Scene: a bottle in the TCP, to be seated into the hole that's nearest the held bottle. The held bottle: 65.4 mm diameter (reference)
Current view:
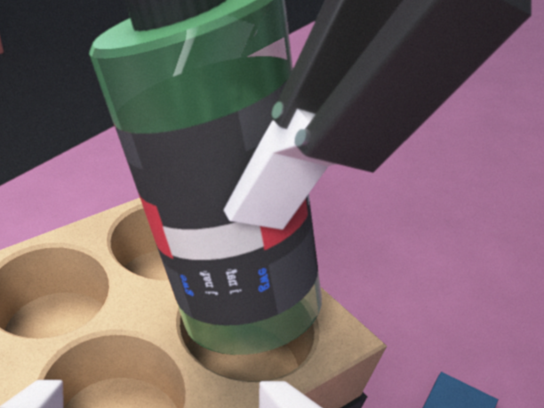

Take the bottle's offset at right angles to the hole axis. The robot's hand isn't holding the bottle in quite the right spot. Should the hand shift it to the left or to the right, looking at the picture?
It should shift it to the left.
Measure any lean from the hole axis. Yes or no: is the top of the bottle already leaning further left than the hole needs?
yes
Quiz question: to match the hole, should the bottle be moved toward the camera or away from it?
Away from it
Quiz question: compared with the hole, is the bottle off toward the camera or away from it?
Toward it
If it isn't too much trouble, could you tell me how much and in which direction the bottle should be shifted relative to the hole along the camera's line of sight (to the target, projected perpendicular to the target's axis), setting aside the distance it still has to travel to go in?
1 mm away from the camera
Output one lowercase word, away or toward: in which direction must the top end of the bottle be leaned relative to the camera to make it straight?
toward
